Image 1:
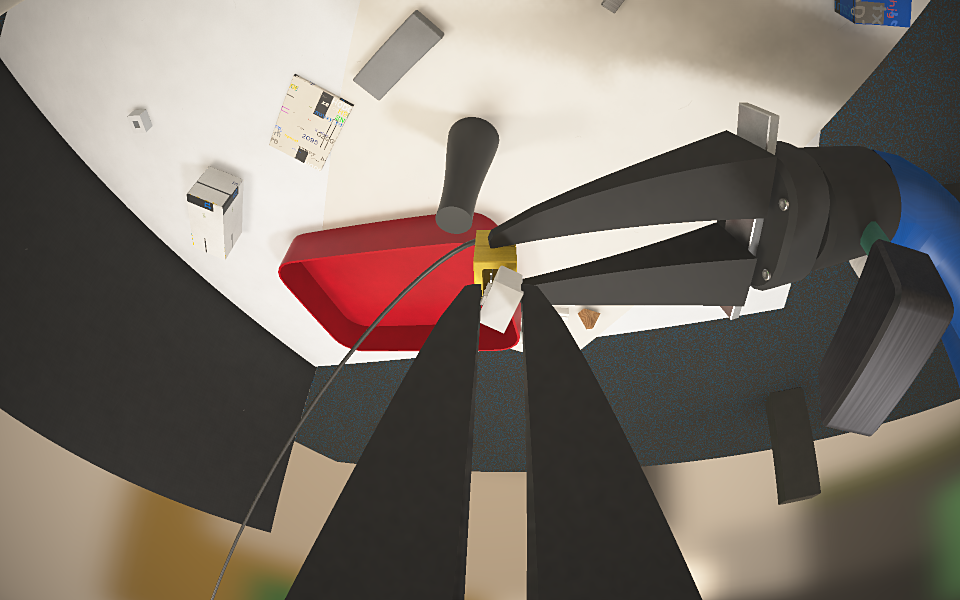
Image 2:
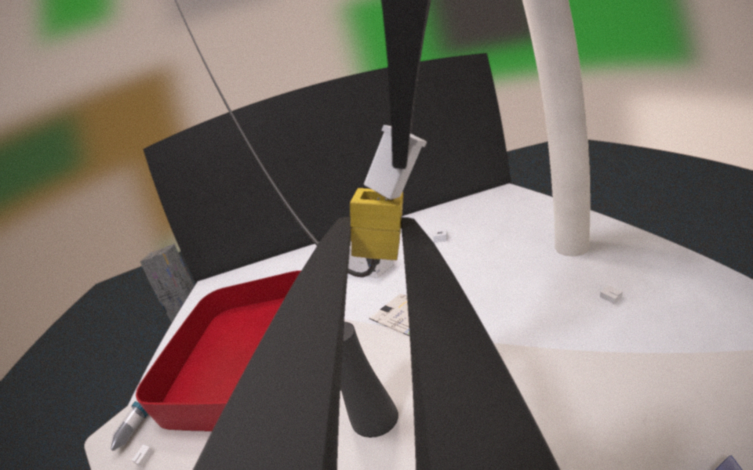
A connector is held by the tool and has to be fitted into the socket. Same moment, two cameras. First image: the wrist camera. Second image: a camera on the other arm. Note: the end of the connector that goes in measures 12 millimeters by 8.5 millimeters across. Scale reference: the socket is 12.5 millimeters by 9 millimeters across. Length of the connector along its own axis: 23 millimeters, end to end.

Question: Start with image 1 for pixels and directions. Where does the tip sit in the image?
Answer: (504, 285)
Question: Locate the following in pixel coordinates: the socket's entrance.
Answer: (495, 283)
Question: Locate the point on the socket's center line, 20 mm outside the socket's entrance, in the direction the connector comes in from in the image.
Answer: (494, 321)
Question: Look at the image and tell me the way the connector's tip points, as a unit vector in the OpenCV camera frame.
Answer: [0.13, -0.32, 0.94]
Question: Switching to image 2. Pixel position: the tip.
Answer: (382, 191)
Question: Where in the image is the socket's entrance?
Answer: (378, 196)
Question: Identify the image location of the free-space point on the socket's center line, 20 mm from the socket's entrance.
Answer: (379, 144)
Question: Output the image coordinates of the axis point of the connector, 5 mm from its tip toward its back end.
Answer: (387, 178)
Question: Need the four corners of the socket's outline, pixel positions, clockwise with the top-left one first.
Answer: (363, 190), (395, 193), (393, 201), (359, 199)
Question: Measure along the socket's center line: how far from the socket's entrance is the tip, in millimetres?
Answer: 3 mm
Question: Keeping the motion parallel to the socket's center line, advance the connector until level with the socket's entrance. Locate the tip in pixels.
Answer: (381, 199)
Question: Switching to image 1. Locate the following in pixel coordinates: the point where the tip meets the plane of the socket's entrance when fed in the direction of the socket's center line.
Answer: (504, 279)
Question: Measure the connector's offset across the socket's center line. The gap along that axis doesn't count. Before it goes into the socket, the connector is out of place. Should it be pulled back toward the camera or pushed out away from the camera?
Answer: Pushed out
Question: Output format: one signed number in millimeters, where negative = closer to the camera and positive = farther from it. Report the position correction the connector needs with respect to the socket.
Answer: 2
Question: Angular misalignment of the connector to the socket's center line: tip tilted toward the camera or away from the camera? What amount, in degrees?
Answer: 19 degrees away
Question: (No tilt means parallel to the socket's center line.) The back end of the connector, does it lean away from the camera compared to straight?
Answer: No
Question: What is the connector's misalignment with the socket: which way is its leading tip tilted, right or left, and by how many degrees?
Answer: Right, 5 degrees
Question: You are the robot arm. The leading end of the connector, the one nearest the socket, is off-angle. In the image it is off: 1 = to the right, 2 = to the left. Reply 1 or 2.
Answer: 1
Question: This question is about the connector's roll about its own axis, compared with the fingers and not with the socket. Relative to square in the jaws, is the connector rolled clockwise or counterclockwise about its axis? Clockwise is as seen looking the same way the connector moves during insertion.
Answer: Clockwise
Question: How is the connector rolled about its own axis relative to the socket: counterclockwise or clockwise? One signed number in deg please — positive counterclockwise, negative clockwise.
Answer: -23
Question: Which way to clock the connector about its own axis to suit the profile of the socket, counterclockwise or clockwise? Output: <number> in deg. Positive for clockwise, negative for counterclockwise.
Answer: -23
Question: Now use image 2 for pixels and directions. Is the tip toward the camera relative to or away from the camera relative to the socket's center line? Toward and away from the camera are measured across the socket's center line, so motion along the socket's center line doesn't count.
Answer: Toward
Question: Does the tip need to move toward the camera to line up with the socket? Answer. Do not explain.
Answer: No
